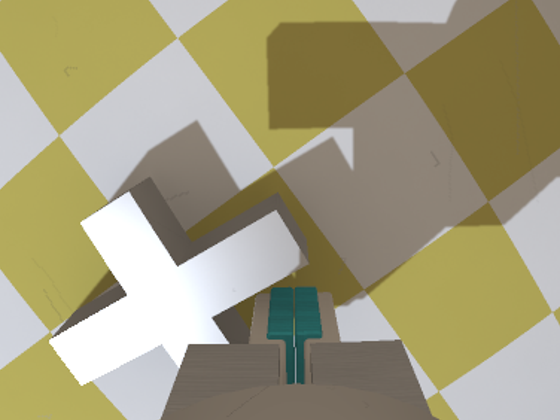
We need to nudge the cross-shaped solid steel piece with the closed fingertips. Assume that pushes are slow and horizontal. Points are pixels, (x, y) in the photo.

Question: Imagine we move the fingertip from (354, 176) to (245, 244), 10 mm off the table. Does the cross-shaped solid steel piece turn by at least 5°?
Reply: No
